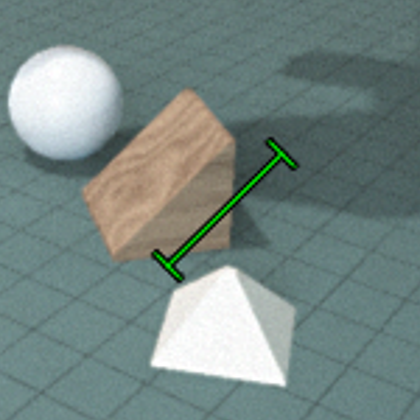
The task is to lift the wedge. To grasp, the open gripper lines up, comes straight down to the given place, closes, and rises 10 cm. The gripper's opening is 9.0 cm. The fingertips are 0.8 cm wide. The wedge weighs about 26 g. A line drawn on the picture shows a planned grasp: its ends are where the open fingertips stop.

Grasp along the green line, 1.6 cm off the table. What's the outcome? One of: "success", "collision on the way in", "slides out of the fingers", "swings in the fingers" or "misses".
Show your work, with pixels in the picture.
Open fingertips: (167, 265) and (281, 153)
Way in: clear.
The fingers overlap it by 2.4 cm from their tips.
They meet a corner or a slope.
That's too steep for friction to hold.
Answer: slides out of the fingers
